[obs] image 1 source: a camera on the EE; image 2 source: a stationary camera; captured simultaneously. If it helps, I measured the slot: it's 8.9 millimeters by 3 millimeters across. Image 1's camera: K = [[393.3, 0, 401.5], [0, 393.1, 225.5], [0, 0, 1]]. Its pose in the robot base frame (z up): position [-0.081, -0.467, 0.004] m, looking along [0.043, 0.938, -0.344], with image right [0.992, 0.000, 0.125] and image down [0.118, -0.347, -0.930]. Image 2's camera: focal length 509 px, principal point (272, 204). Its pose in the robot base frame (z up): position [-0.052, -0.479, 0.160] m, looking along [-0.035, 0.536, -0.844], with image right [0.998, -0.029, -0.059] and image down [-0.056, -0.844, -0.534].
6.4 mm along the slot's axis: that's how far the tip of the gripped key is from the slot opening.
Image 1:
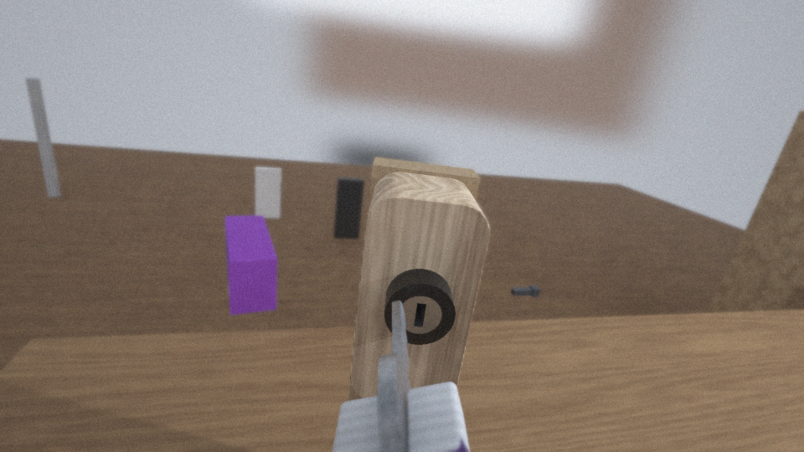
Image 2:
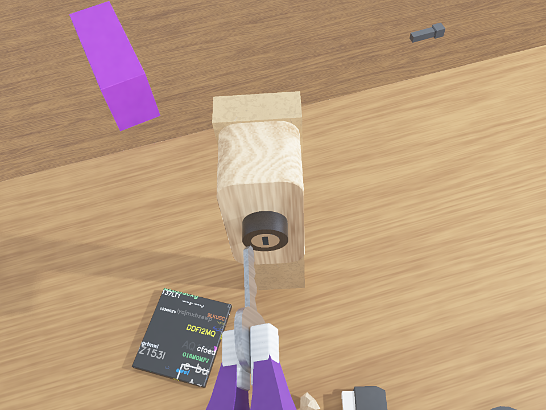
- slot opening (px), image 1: (419, 315)
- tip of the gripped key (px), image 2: (249, 247)
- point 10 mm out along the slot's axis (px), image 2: (265, 258)

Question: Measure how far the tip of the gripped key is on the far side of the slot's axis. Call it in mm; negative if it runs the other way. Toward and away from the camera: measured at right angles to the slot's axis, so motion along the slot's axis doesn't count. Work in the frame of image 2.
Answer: -5.4
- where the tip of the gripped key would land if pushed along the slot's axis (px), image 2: (249, 235)
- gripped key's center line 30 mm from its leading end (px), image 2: (251, 305)

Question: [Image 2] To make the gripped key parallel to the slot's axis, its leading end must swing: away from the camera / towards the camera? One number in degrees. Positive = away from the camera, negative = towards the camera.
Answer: -0.7

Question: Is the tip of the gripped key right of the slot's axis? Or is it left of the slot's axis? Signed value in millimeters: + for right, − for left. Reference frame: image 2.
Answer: -8.0

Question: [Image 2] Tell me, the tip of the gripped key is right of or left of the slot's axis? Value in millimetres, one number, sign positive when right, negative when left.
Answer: -8.0
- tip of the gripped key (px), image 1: (399, 307)

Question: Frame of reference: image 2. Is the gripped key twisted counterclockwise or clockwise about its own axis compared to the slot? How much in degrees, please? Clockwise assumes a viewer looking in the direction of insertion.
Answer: counterclockwise, 21.0°

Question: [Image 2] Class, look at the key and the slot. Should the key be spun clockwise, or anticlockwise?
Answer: clockwise
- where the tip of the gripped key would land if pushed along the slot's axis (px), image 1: (399, 296)
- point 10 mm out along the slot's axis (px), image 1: (421, 333)
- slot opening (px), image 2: (265, 240)
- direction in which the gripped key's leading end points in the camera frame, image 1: [-0.03, -0.34, 0.94]

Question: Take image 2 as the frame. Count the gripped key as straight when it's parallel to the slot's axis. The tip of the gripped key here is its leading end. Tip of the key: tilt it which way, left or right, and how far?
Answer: 1.6° to the right

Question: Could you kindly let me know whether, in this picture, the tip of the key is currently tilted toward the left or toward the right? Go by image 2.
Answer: The tip is tilted toward the left.
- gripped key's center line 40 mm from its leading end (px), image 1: (403, 408)
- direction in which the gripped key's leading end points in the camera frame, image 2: [-0.06, -0.84, 0.55]

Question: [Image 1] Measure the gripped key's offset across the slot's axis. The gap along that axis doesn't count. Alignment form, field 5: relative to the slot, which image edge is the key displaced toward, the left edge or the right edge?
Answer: Left edge

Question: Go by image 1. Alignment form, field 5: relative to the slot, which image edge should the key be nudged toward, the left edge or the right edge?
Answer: Right edge
